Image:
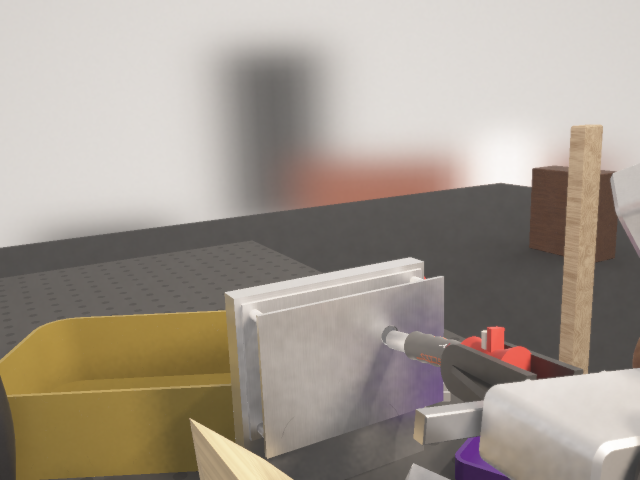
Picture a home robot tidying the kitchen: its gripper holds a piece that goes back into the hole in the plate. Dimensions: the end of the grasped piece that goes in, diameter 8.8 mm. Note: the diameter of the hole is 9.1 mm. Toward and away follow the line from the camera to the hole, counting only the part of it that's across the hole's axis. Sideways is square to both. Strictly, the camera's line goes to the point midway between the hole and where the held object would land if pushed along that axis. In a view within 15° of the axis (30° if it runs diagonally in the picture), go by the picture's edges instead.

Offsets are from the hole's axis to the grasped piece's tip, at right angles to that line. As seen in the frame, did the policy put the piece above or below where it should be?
Below
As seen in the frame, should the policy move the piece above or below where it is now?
Above
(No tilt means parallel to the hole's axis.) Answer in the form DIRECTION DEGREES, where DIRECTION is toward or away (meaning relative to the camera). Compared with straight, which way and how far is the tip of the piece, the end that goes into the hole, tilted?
away 5
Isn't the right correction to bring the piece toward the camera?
Yes
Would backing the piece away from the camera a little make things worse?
Yes
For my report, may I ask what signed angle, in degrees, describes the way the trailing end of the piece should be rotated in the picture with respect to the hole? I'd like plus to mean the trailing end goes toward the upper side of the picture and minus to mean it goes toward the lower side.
-8°
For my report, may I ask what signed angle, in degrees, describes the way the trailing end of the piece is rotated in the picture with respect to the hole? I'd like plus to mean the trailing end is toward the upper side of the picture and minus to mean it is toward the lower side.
+8°
